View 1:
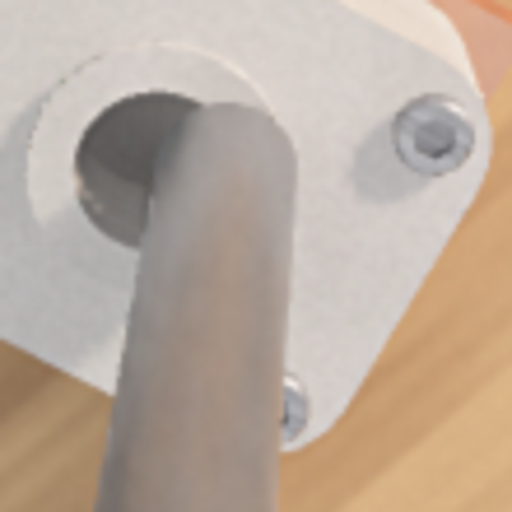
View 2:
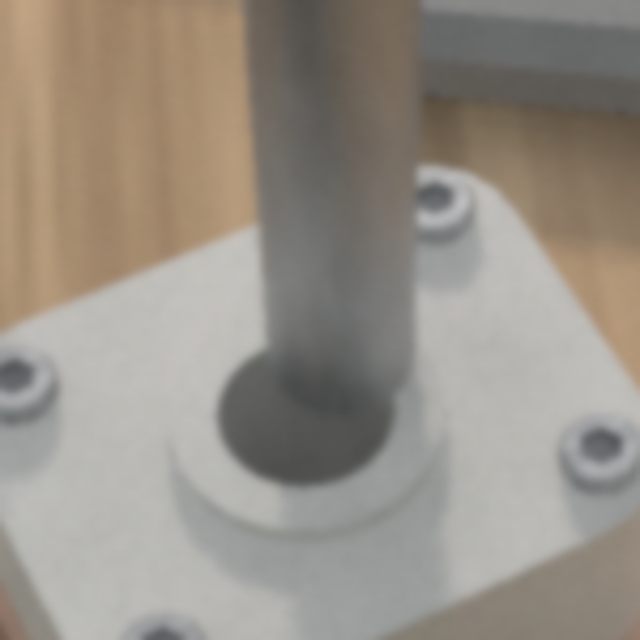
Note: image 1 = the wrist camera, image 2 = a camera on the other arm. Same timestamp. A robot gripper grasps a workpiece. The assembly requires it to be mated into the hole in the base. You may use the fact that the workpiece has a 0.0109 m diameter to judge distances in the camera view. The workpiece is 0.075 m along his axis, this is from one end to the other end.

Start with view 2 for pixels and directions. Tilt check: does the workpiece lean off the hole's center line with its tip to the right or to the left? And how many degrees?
1° left
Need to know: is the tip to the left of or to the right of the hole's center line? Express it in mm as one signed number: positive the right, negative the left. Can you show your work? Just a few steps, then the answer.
Tip at (341, 351), hole at (306, 411)
Gap along the axis ≈ 0.7 mm
Pushed straight in, it lands at (341, 356)
Its miss has a component of 39.7 px to the right
Scale that way ≈ 13.67 px/mm
Offset = 39.7 / 13.67 = 2.9 mm
Answer: 2.9
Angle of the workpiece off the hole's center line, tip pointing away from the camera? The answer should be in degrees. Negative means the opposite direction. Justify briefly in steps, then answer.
If it were straight, the workpiece would be seen about 35° from end-on
It's seen about 29° from end-on
Its rear end leans 35 - 29 = 6° nearer to the camera, so its tip points further from the camera
Answer: 6
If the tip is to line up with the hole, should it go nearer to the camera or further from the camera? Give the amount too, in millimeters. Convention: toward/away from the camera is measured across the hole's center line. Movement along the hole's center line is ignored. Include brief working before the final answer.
View 2: tip at (341, 351), hole at (306, 411)
View 1: tip at (227, 168), hole at (157, 172)
Let g be the gap along the axis, d the offset away from view 2's camera, and s the offset to the right in view 2
s ≈ 2.9 mm
In view 2 it looks 4.2 mm out along the axis: 0.56 g + 0.83 d - 0.01 s = 4.2
In view 1 it looks -0.4 mm out along the axis: 0.32 g - 0.6 d + 0.73 s = -0.4
Solving: g = 0.7 mm, d = 4.6 mm
Answer: 4.6 mm nearer
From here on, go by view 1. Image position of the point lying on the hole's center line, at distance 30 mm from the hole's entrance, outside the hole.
(154, 314)
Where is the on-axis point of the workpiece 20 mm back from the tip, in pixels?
(213, 279)
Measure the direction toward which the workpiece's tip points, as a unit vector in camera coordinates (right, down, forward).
[0.06, -0.30, 0.95]
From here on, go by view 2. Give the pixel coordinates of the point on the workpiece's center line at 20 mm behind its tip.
(337, 206)
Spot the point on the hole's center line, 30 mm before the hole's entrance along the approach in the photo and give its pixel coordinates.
(282, 152)
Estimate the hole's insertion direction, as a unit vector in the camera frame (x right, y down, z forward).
[-0.01, 0.56, 0.83]
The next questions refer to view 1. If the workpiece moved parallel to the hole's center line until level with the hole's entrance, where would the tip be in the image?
(227, 165)
